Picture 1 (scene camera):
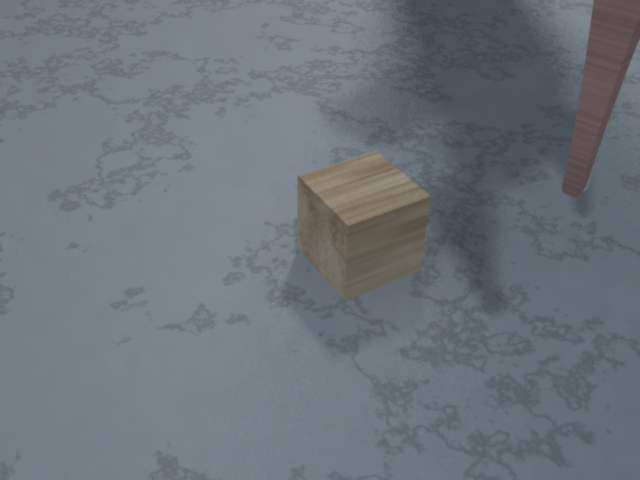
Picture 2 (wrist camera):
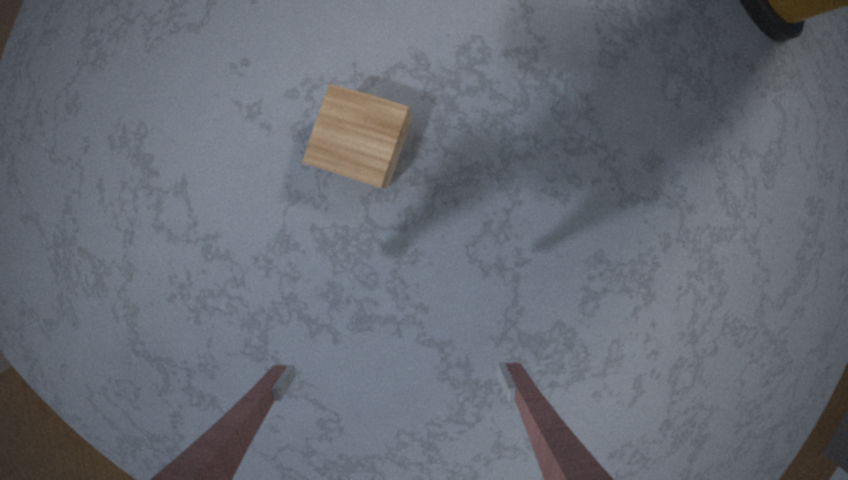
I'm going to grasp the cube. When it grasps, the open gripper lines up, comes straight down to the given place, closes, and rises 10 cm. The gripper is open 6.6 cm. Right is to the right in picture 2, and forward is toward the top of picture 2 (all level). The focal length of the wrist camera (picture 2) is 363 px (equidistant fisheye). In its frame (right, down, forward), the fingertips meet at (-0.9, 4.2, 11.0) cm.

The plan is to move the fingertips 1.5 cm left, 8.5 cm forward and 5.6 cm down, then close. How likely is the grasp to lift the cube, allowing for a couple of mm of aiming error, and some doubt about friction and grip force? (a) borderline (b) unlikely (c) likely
c

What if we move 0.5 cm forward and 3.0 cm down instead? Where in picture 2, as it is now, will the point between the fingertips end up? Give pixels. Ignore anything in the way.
(399, 323)

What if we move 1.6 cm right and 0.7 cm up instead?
(446, 382)

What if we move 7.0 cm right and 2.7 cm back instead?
(586, 423)

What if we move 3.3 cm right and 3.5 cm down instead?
(480, 329)

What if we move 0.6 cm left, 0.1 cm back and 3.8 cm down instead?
(386, 329)

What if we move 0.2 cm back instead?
(394, 377)

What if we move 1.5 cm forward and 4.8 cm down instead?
(400, 286)
